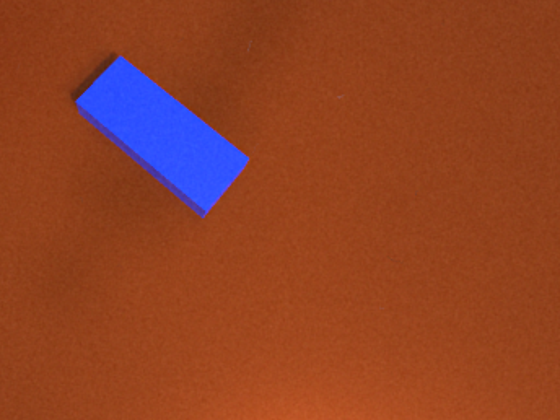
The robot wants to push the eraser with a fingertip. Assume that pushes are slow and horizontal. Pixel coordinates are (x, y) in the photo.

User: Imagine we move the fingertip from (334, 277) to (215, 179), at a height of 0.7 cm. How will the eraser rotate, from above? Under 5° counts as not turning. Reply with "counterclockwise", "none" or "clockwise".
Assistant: none
